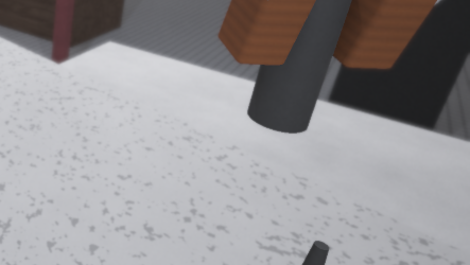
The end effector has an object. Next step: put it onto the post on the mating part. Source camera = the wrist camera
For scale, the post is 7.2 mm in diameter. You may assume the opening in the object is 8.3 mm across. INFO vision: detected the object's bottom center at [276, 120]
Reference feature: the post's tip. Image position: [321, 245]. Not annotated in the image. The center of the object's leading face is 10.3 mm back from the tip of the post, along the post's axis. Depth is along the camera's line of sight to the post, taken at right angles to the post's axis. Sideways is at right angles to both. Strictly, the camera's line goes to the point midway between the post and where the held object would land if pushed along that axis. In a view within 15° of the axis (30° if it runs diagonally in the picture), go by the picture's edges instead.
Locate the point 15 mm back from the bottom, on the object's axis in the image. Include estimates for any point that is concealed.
[296, 55]

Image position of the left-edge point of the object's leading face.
[247, 111]

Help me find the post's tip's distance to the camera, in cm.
9.7 cm

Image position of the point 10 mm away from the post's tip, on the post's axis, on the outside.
[340, 198]

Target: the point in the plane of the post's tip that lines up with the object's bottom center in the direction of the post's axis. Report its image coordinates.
[263, 160]

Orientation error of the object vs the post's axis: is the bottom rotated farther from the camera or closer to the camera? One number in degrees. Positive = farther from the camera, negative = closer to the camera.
0

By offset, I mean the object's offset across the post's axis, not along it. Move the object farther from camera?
No

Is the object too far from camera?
Yes
